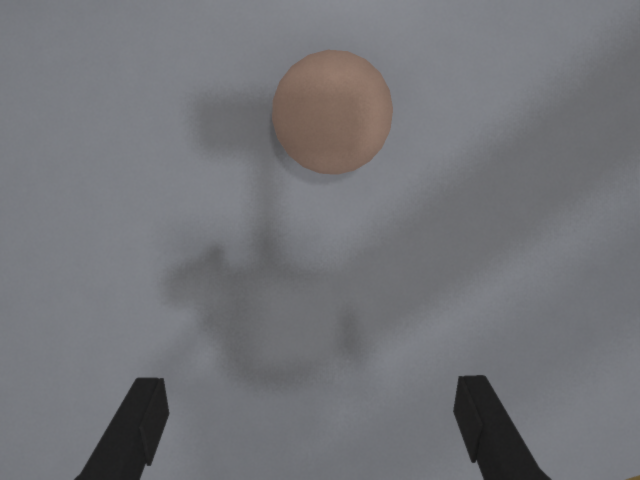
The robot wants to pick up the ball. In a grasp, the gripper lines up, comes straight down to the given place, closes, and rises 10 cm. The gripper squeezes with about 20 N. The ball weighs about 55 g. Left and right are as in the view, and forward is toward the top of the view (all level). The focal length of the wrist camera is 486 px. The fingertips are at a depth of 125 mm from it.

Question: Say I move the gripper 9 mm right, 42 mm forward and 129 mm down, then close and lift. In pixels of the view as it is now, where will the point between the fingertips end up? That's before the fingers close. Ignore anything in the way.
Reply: (330, 126)

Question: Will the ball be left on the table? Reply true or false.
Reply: false

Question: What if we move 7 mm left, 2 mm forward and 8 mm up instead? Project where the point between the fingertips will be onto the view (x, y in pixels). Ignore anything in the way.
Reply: (283, 409)

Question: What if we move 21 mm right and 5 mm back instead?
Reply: (393, 407)

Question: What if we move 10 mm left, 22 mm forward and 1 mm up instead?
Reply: (270, 325)

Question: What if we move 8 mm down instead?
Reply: (311, 373)

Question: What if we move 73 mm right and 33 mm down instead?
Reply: (541, 319)

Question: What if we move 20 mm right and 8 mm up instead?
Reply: (394, 416)
